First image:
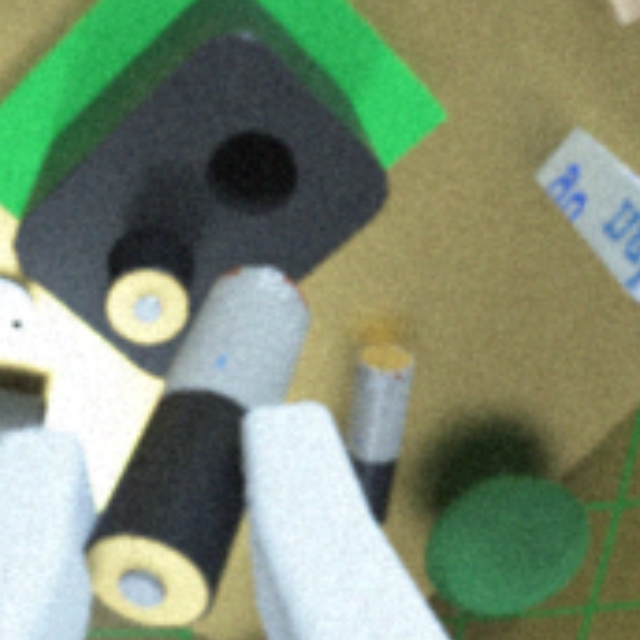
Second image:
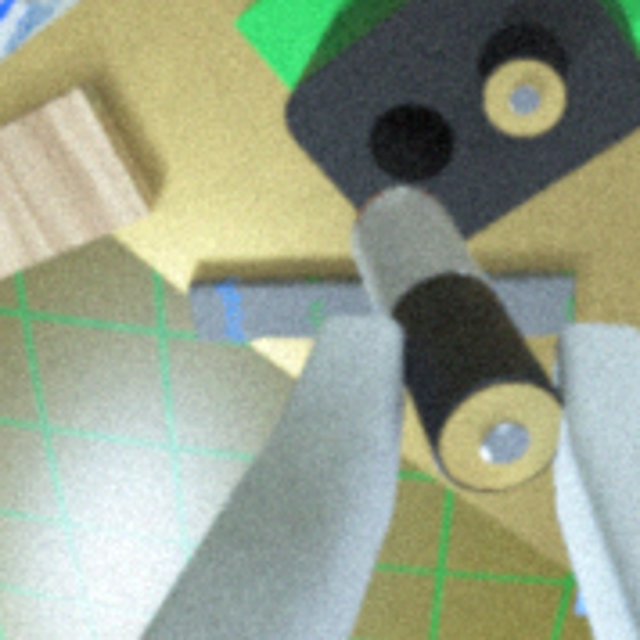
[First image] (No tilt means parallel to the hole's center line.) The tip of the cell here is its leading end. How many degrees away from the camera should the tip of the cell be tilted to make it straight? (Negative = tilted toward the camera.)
3.7°

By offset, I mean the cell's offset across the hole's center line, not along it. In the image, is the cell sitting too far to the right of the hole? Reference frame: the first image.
No

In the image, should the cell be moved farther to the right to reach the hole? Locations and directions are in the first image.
Yes

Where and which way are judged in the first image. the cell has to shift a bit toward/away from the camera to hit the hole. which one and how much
toward, 4.2 mm

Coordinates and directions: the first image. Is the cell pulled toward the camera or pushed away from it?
pushed

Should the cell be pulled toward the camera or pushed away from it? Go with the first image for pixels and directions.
pulled

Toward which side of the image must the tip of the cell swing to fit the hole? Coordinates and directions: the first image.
Left
